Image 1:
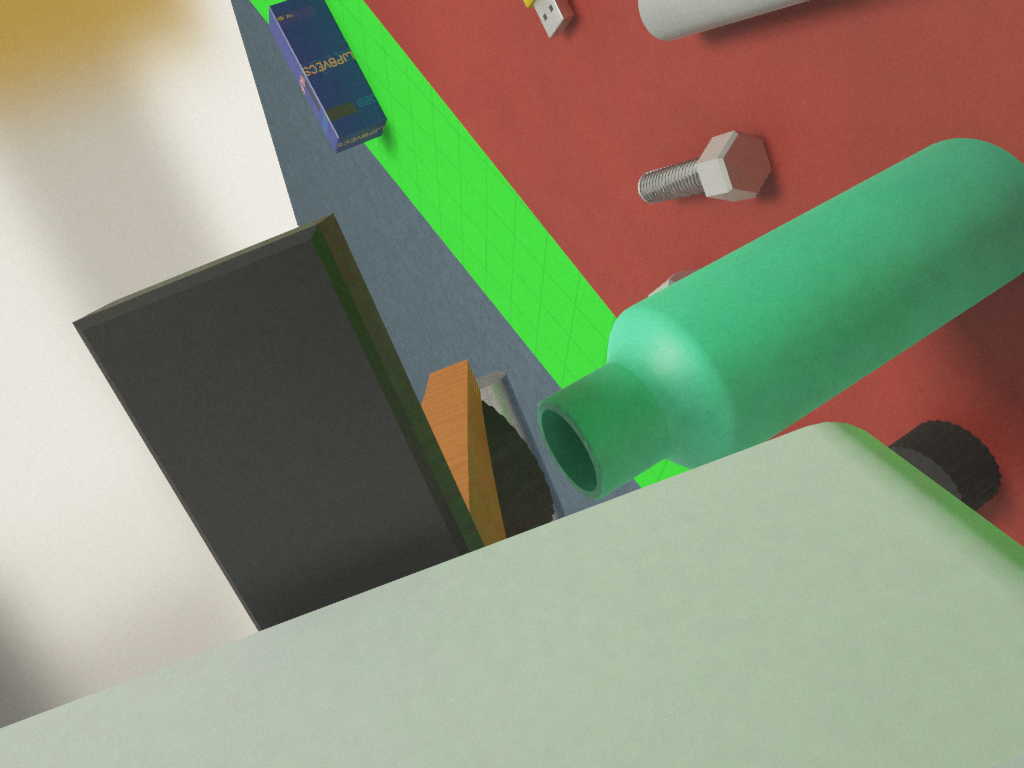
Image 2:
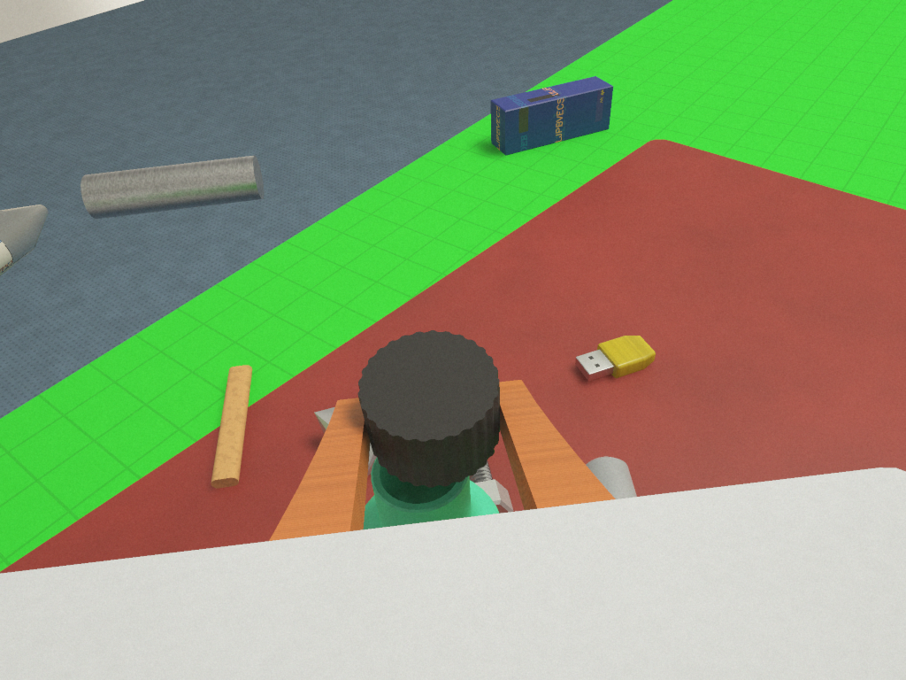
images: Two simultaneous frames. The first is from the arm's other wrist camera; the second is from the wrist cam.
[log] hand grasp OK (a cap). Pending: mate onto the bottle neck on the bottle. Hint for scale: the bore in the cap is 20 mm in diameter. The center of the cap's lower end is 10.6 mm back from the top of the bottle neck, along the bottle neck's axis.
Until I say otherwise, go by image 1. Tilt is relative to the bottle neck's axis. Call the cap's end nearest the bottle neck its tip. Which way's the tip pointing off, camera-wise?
Away from the camera.
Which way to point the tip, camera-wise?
Toward the camera.
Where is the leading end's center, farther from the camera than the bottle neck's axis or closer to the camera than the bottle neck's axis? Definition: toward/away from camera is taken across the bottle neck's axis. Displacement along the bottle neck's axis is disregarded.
Closer
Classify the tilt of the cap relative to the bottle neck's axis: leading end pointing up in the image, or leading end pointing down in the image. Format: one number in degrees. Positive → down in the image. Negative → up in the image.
-3
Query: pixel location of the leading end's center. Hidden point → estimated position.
(506, 462)
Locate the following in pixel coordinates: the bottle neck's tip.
(568, 450)
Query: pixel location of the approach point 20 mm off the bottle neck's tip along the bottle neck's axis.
(465, 511)
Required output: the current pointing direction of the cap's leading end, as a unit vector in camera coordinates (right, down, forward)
[0.78, -0.48, 0.40]
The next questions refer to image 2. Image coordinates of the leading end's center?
(434, 429)
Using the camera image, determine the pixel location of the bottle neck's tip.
(419, 469)
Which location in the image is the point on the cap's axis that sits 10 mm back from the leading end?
(430, 396)
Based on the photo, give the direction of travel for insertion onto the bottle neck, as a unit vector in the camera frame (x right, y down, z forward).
[0.05, 0.75, 0.66]
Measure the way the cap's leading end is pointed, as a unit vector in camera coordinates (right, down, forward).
[0.06, 0.68, 0.73]
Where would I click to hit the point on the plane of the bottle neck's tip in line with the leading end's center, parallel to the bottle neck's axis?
(438, 466)
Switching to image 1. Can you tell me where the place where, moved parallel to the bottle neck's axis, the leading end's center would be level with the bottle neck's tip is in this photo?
(559, 431)
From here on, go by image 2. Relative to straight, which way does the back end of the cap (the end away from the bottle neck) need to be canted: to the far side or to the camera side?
Far side
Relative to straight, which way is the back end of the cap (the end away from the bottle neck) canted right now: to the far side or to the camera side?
Camera side
